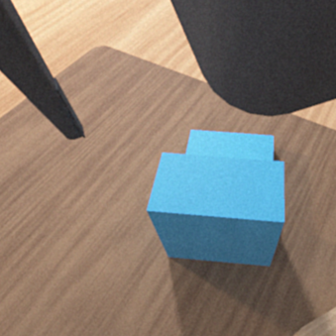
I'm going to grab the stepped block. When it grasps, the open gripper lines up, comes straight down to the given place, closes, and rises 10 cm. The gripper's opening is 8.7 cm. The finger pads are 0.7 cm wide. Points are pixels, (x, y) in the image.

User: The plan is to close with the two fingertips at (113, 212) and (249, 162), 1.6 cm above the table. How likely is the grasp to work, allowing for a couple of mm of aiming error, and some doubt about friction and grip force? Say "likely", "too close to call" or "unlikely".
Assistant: unlikely
